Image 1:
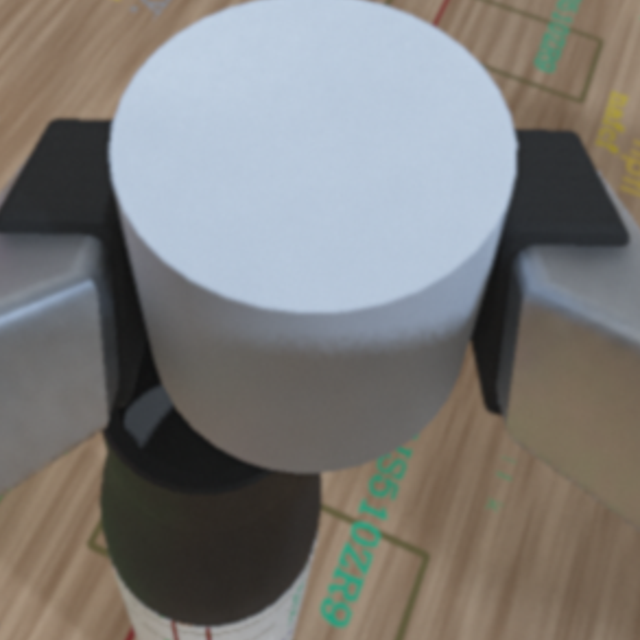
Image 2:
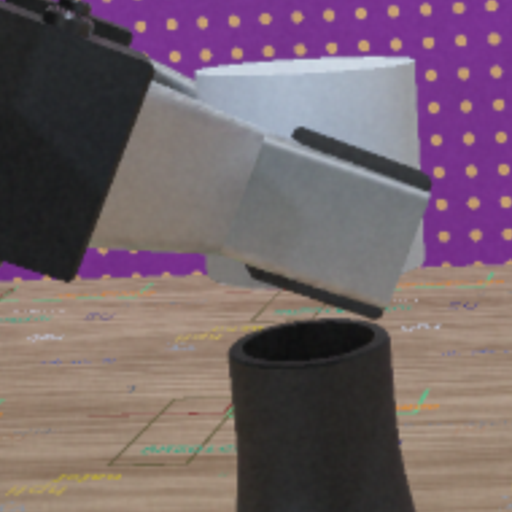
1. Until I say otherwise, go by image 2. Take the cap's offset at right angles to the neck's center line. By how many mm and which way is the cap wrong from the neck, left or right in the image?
1.7 mm right
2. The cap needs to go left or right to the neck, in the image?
Left
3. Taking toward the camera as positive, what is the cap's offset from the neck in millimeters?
8.3 mm
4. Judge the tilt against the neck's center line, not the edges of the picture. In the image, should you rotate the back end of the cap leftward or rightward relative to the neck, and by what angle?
Leftward, 1.9°
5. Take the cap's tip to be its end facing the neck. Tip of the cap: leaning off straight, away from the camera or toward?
Toward
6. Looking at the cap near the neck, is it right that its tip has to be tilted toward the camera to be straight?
No
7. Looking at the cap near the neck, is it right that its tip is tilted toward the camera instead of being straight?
Yes
